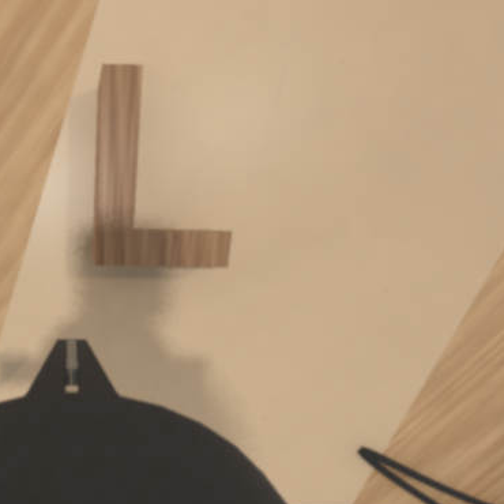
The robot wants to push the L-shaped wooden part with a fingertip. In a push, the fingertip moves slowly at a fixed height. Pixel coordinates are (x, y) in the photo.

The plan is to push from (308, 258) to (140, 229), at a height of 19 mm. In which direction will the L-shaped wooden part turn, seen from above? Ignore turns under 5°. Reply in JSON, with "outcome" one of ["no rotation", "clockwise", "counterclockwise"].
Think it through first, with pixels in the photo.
In the photo, it goes mostly left.
The center of mass is at (135, 200).
The push's line passes below the center of mass.
Pushing left, below the center of mass, turns it clockwise.
Answer: {"outcome": "clockwise"}
